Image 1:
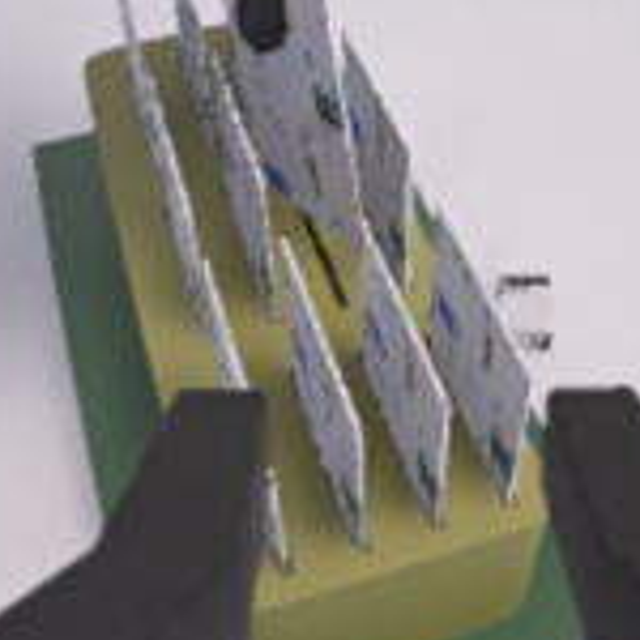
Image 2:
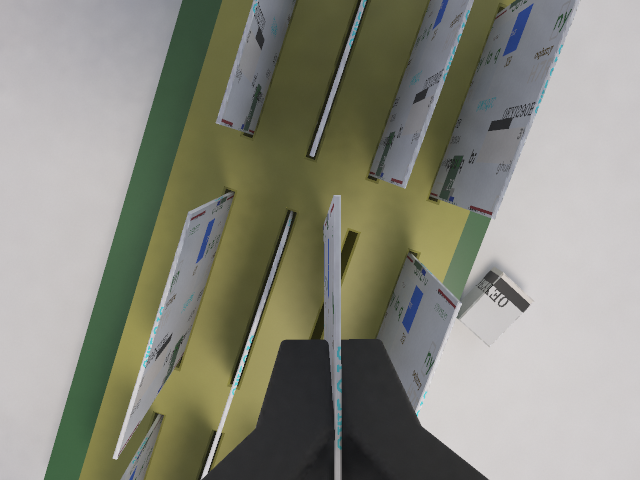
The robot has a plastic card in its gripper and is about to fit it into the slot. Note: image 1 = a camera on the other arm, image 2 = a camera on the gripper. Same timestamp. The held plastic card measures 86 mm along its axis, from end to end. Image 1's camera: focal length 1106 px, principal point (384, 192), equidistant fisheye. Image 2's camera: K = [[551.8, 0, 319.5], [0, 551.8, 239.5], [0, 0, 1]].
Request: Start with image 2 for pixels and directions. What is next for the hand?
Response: Swing the plastic card's rear end 9.9 degrees to the far side, pivoting on its tip. Twist it 18.9 degrees clockwise, as seen from its rear end. Move the plastic card 0.9 mm left and 2.2 mm to the far side. Then guide it straight in.
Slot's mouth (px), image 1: (314, 235)
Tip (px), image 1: (311, 215)
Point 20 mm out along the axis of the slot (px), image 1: (311, 186)
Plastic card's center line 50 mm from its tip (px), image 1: (282, 66)
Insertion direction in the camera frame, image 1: [0.00, 0.70, 0.71]
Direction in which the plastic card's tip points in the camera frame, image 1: [0.11, 0.79, 0.61]
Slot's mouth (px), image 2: (322, 320)
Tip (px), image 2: (325, 319)
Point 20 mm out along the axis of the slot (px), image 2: (323, 343)
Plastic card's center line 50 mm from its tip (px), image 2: (330, 352)
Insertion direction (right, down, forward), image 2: [-0.02, -0.16, 0.99]
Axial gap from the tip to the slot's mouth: 6.1 mm
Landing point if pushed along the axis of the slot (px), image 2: (324, 313)
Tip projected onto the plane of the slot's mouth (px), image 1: (312, 229)
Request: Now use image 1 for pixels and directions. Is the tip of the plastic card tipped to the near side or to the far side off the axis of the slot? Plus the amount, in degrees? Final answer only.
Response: Near side, 8.1 degrees
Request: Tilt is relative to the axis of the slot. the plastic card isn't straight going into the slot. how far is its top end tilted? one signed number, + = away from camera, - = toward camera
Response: +8.1°
